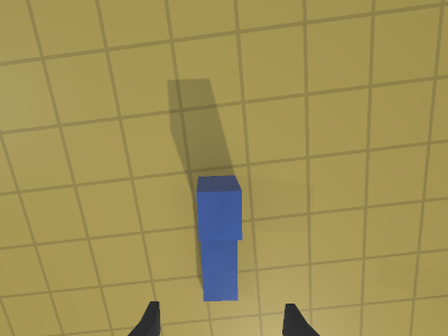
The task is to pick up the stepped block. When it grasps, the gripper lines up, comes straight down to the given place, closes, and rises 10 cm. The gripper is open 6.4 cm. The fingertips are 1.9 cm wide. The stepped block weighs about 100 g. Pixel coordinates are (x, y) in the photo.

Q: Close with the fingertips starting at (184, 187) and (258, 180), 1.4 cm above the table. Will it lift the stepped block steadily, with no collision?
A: Yes.
